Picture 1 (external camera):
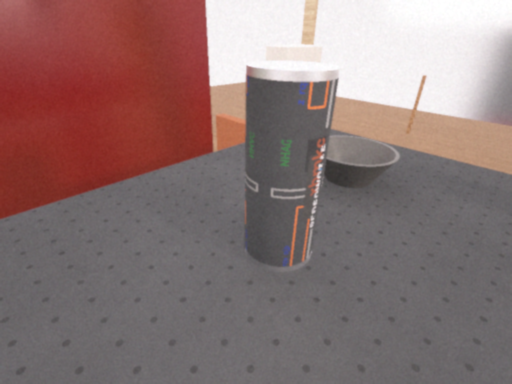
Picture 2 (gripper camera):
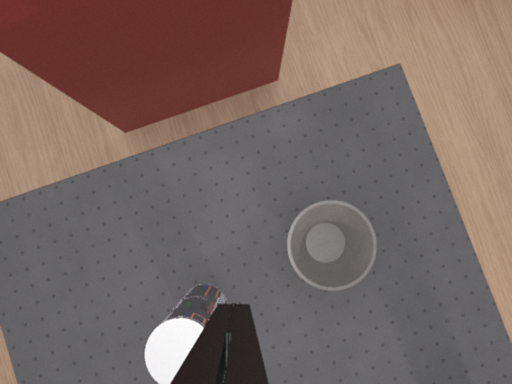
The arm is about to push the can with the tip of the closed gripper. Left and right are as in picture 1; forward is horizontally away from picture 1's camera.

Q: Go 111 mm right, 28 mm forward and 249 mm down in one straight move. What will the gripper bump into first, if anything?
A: The bowl
